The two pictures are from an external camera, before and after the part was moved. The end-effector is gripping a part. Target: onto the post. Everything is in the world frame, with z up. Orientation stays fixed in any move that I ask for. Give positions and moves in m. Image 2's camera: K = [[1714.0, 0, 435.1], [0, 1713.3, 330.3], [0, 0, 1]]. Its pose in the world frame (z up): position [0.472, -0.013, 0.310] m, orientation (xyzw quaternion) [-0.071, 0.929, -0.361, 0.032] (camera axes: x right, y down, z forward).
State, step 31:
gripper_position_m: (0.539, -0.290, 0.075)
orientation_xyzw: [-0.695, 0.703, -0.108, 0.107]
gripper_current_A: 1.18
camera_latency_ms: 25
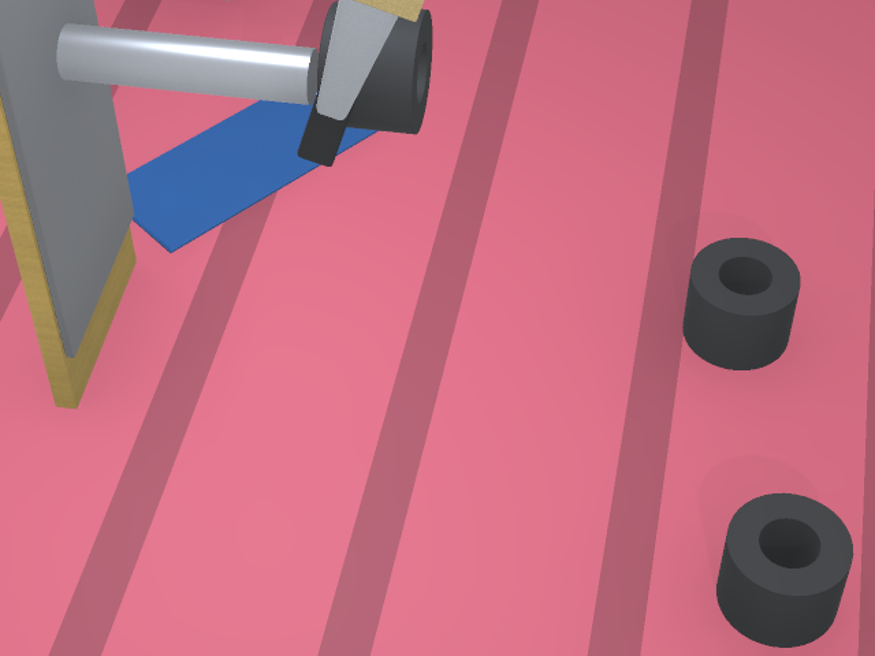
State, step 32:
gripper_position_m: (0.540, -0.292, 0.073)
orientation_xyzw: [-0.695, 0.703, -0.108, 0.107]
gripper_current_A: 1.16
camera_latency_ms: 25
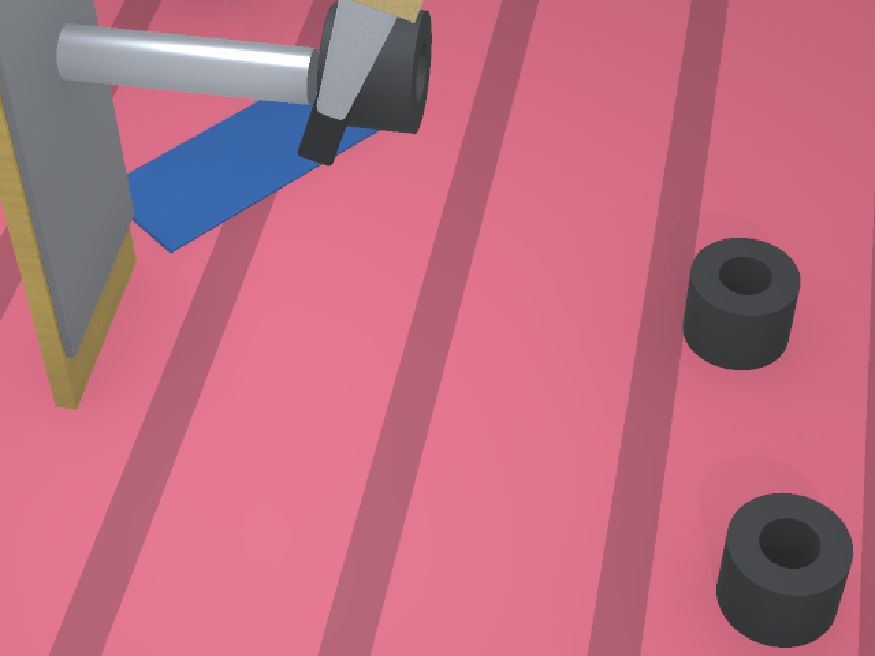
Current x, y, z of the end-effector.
(0.540, -0.292, 0.073)
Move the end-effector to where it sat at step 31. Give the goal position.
(0.539, -0.290, 0.075)
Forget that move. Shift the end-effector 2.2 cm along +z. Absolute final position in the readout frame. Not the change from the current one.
(0.540, -0.292, 0.095)
